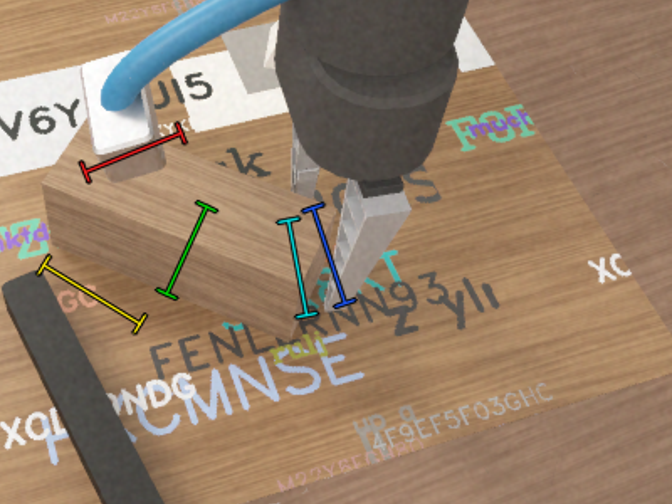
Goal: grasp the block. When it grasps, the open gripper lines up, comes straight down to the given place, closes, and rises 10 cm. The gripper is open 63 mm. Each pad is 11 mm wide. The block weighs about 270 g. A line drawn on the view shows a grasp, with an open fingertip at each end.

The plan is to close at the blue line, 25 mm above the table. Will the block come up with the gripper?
No.
